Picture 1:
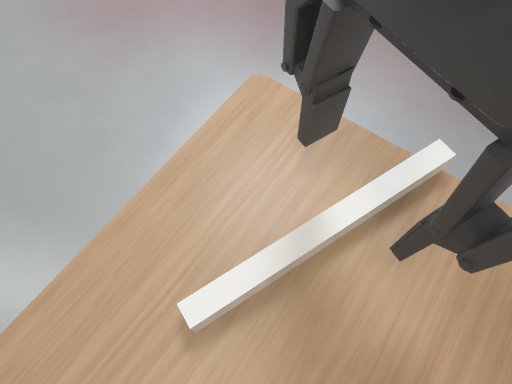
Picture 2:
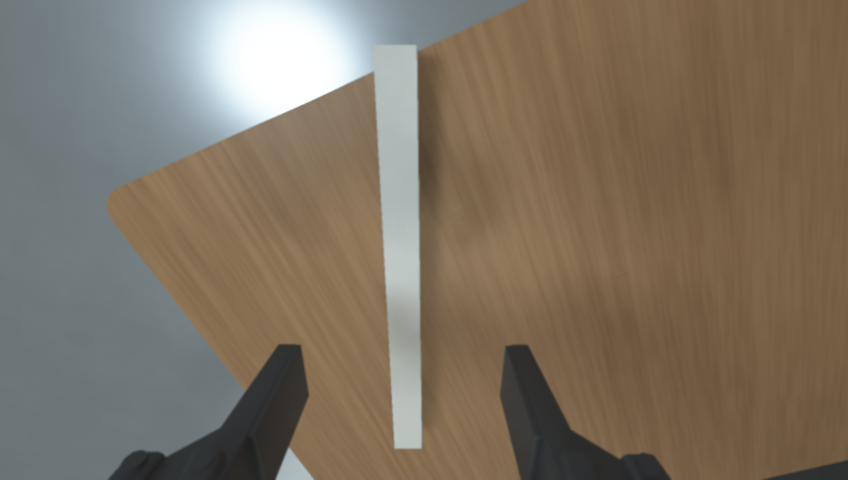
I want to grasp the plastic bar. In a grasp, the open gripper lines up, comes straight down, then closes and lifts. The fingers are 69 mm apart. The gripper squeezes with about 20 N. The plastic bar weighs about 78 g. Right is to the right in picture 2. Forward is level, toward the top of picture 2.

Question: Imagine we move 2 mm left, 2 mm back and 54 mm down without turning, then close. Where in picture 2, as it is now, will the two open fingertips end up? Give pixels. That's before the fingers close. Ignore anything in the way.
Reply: [336, 296] and [475, 296]

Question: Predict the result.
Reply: The fingers miss it, and close on air.

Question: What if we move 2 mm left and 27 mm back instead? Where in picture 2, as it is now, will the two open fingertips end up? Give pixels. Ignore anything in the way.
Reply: [308, 425] and [490, 426]

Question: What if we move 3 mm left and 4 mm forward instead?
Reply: [296, 361] and [495, 362]
